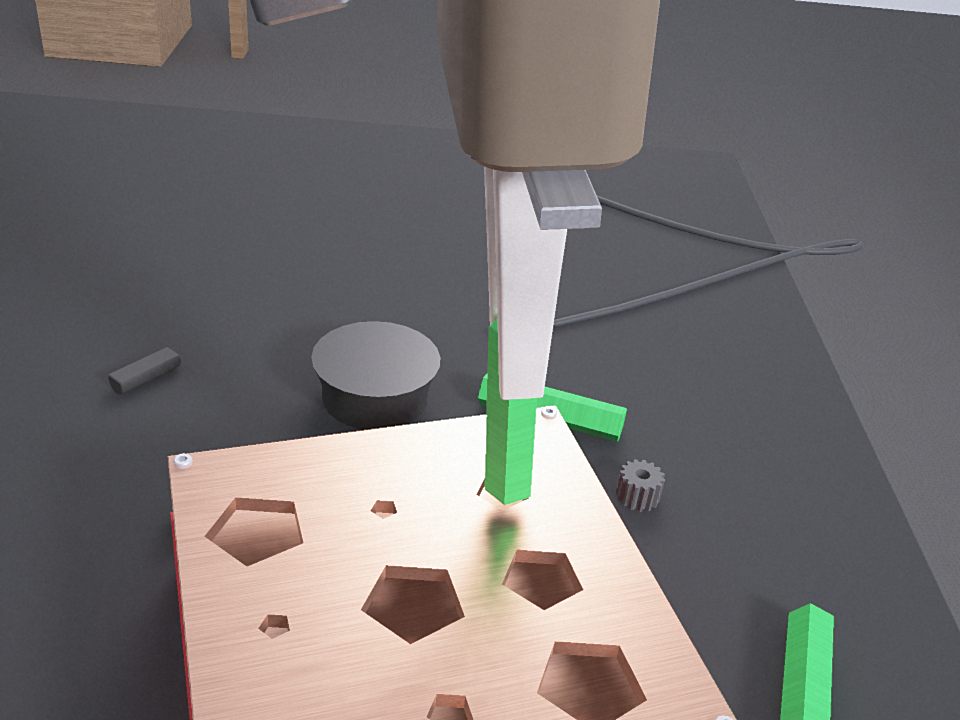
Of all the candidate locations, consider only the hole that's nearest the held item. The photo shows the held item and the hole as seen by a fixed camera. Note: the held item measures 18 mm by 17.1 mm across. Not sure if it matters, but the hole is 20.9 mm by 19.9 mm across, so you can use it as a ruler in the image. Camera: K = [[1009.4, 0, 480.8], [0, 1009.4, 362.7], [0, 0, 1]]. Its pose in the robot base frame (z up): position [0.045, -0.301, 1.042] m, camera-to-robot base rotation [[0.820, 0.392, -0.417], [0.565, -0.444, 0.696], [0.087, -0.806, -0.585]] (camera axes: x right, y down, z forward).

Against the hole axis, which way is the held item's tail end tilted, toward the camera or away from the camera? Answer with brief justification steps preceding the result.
If it were straight, the held item would be seen about 47° from end-on
It's seen about 46° from end-on
Its tail end leans 47 - 46 = 1° toward the camera, so its leading end points away from the camera
Final answer: toward

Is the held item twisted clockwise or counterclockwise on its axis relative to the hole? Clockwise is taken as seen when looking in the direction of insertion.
clockwise

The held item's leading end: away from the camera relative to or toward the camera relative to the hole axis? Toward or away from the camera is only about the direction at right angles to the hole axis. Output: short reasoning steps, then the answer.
Leading end at (508, 488), hole at (502, 490)
Gap along the axis ≈ 6.8 mm
Pushed straight in, it lands at (507, 501)
Its miss has a component of 10.1 px toward the camera
Scale that way ≈ 1.78 px/mm
Offset = 10.1 / 1.78 = 5.7 mm
Final answer: toward

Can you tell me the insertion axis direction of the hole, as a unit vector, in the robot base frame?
[0.00, 0.00, -1.00]

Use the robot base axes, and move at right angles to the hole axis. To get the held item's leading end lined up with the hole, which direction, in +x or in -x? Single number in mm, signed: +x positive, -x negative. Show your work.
Move right ≈ -2.3 mm, along [0.88, 0.47, 0.00]
Move away from the camera ≈ 5.7 mm, along [-0.47, 0.88, 0.00]
x: -2.3 × 0.88 + 5.7 × -0.47 = -4.7 mm
Final answer: -4.7

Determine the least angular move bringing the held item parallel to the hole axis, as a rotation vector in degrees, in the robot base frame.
[-3, 3, 0]

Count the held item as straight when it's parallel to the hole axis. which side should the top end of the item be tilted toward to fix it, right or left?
right

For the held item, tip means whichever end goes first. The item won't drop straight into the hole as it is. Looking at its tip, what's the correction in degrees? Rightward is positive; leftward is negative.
-4°

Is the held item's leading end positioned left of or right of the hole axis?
right

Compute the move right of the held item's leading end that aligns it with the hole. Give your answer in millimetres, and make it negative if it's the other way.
-2.3

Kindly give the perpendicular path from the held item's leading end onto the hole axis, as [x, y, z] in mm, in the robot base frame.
[-4.7, 3.9, 0.0]
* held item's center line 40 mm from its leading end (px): (512, 408)
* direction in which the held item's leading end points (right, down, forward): [-0.02, 0.80, 0.61]
